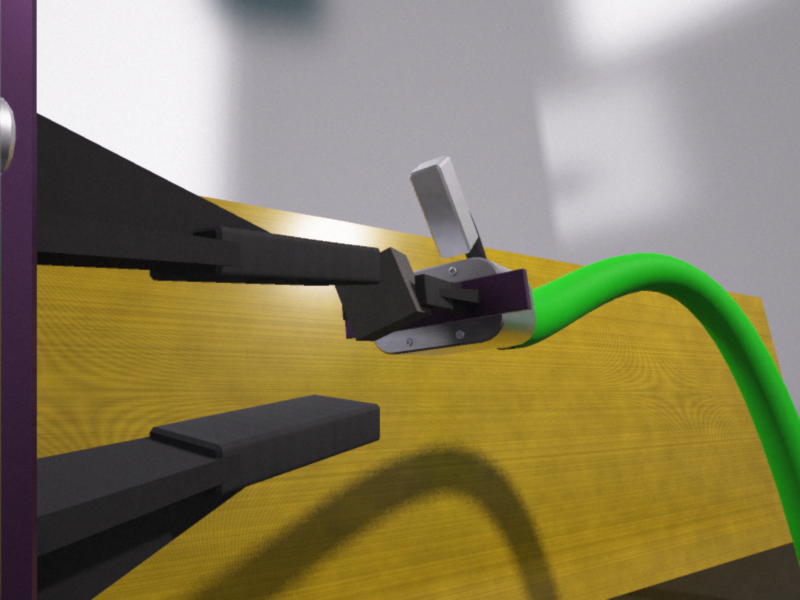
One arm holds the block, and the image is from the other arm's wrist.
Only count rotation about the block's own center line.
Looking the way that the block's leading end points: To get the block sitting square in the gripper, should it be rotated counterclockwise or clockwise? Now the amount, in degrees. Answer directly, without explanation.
Counterclockwise, 16 deg
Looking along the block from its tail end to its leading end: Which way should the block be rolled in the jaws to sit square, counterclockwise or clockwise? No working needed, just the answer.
Counterclockwise
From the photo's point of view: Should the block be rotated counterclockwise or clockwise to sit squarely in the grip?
Clockwise
